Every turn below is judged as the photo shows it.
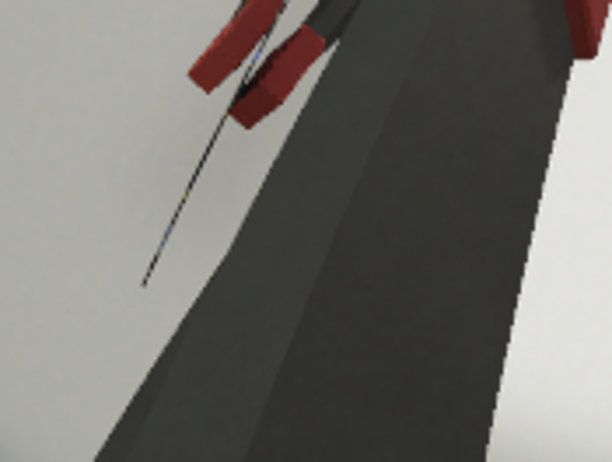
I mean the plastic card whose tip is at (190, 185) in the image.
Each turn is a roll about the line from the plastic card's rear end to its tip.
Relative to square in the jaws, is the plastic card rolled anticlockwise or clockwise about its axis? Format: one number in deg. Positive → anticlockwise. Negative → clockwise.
13
